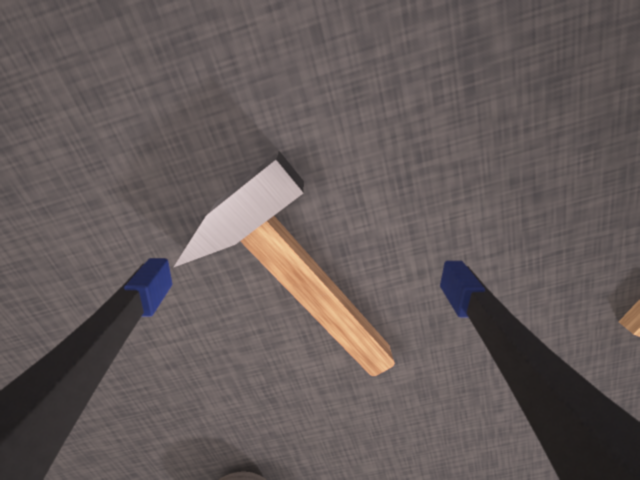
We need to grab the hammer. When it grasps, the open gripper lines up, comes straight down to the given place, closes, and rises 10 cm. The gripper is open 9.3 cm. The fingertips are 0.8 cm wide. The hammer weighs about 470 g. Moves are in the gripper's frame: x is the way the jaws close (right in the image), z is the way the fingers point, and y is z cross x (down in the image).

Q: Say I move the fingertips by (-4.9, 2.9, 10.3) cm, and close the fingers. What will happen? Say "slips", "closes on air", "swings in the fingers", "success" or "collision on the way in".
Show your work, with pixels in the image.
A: Open fingertips: (157, 226) and (305, 228)
Their height above the table: 2.9 cm
Way in: clear.
Between the pads: nothing. They close 0.3 cm short of it.
Answer: closes on air
